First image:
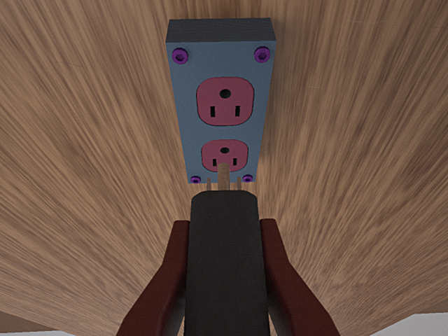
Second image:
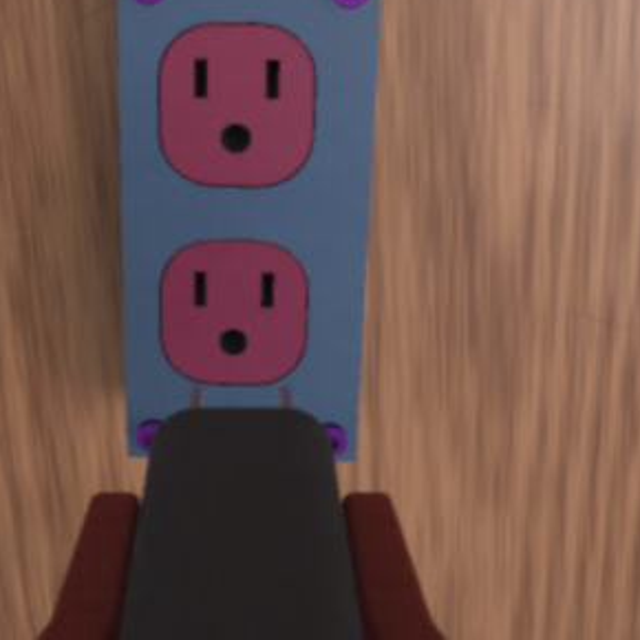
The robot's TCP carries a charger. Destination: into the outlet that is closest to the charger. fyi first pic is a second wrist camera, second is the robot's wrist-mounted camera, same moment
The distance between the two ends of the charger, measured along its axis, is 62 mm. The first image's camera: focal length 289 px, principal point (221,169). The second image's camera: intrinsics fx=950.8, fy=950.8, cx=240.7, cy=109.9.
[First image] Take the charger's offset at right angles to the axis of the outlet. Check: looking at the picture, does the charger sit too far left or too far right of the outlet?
Too far left
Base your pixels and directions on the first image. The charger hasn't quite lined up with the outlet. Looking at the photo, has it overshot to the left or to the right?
It has overshot to the left.
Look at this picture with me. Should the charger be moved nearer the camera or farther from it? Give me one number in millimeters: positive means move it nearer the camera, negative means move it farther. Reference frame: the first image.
+2 mm
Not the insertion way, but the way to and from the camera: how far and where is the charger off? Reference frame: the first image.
2 mm too far from the camera
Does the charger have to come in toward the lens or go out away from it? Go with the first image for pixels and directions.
in
